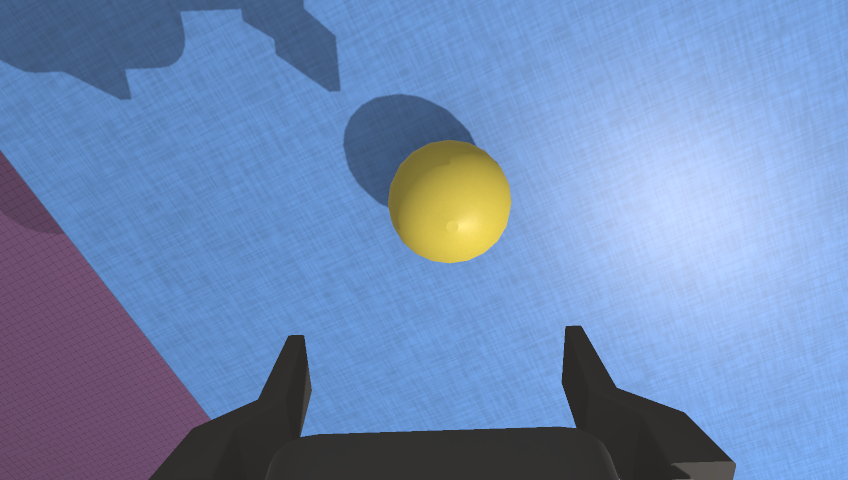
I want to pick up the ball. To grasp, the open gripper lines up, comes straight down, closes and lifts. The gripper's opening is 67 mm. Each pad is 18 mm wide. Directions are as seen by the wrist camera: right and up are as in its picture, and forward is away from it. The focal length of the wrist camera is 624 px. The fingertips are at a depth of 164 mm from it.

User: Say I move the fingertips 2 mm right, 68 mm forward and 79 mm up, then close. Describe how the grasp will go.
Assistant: The fingers miss it, and close on air.

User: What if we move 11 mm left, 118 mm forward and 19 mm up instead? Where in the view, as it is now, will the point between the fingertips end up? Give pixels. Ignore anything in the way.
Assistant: [407, 266]

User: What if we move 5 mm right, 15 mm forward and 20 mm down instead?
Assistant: [451, 417]

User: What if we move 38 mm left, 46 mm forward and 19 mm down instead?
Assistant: [320, 390]

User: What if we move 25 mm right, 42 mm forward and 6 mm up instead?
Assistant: [508, 317]
